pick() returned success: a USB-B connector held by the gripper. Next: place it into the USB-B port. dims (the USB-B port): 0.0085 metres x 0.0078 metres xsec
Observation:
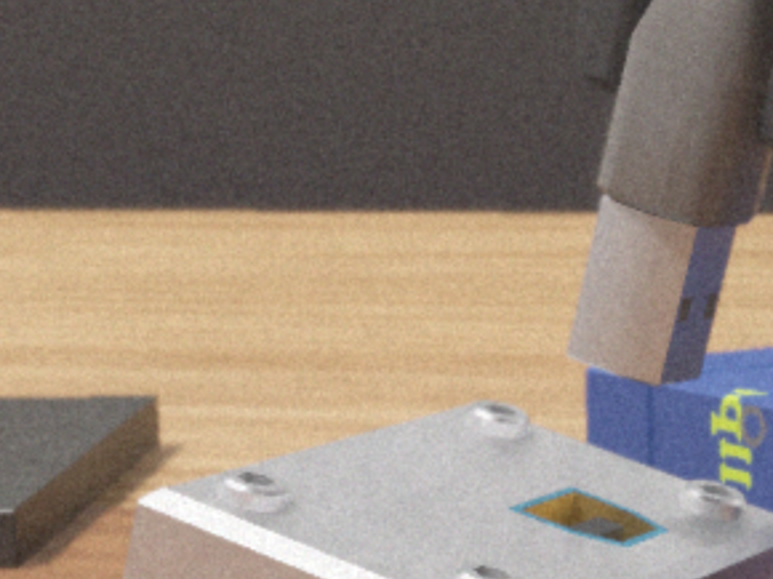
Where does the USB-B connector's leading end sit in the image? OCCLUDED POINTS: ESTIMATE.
[637, 367]

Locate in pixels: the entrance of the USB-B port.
[593, 518]

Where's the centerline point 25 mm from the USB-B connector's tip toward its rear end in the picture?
[719, 24]

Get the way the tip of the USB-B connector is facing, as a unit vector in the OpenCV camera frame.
[-0.21, 0.92, 0.32]

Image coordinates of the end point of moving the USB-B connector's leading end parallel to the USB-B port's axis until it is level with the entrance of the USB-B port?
[601, 514]

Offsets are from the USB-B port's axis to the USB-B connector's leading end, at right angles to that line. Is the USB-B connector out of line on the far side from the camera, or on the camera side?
On the far side from the camera, 1.3 mm.

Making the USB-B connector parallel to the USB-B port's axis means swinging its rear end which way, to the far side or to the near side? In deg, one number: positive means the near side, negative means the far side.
0

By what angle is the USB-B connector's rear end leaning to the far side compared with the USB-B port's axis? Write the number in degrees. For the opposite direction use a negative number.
0

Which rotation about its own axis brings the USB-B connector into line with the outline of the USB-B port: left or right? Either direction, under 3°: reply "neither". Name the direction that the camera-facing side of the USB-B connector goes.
Right

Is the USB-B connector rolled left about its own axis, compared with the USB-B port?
Yes

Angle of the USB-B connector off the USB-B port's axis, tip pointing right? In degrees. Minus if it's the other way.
0
